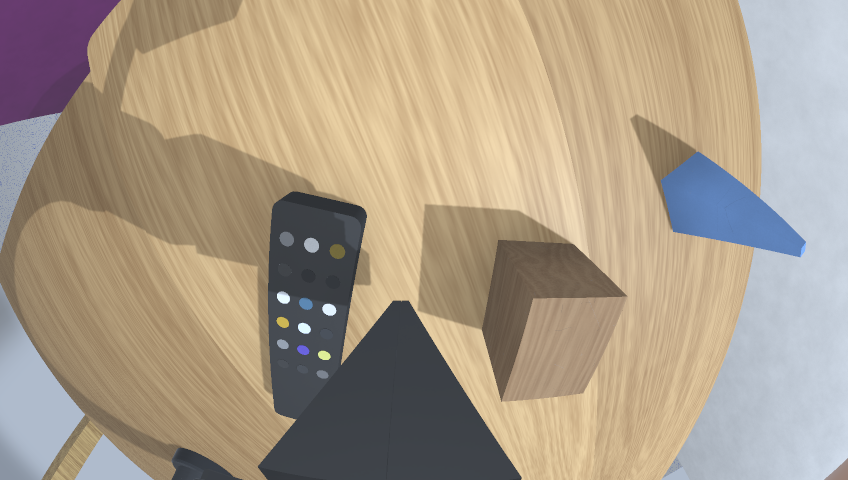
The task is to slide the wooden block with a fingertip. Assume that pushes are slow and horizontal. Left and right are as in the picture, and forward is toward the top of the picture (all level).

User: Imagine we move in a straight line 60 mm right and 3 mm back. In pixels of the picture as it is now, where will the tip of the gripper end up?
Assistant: (531, 317)

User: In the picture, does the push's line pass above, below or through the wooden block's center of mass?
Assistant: Through it

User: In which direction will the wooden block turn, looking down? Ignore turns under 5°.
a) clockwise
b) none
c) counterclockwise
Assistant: b

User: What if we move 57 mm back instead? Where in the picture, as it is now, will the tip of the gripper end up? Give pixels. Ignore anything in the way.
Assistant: (405, 397)
